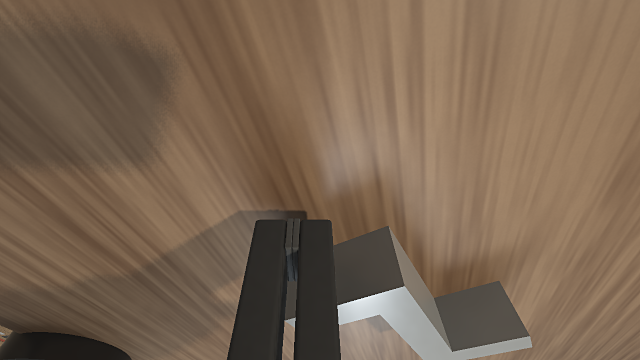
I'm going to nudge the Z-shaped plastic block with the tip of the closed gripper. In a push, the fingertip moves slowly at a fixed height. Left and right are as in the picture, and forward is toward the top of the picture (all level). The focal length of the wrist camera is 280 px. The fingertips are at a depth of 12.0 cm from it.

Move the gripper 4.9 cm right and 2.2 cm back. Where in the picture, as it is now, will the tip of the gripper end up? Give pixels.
(400, 263)

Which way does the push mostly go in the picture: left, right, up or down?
right

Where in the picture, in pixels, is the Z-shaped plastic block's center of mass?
(411, 304)

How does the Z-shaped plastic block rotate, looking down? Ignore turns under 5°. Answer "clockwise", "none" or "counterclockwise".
clockwise

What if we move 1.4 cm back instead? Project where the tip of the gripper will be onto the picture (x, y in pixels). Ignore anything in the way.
(296, 255)

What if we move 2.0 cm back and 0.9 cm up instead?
(296, 281)
